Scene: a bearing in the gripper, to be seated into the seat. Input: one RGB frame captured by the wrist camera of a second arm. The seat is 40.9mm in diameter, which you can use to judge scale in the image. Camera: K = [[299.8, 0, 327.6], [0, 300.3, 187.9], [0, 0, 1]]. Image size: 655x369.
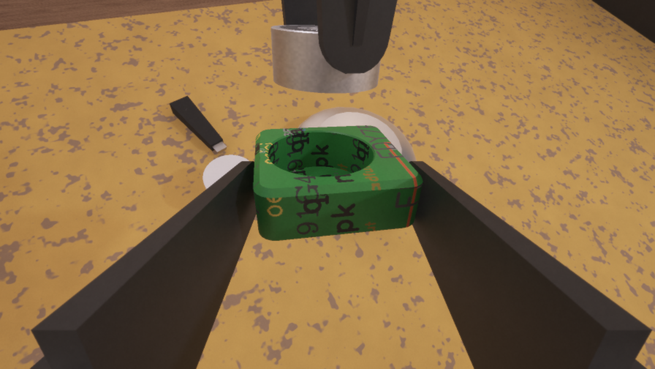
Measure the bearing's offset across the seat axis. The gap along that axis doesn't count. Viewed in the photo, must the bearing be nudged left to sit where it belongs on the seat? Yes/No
Yes

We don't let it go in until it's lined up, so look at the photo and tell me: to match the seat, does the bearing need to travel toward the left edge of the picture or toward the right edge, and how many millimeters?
Toward the left edge, 1.3 mm

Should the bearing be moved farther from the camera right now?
No

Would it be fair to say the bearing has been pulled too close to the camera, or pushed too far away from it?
pushed

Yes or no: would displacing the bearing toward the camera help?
Yes
